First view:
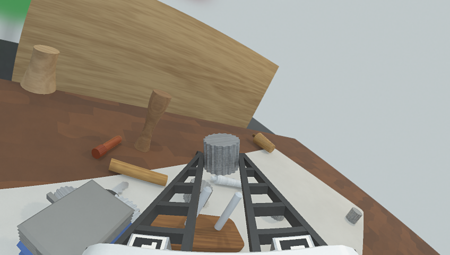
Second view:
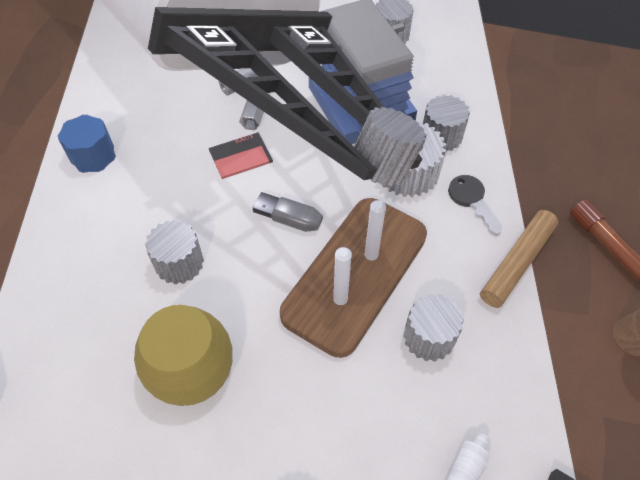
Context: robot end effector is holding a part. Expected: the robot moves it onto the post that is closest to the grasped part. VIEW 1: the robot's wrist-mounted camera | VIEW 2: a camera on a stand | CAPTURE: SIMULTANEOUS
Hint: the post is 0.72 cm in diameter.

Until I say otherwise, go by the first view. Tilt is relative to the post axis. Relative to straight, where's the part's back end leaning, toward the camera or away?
It's leaning toward the camera.

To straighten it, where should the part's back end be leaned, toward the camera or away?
It should be leaned away from the camera.

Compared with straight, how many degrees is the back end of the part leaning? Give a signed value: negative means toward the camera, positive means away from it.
-6°

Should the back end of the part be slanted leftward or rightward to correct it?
It should be slanted rightward.

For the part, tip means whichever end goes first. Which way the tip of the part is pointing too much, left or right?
It points too much to the right.

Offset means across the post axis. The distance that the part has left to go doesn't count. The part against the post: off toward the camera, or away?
toward the camera
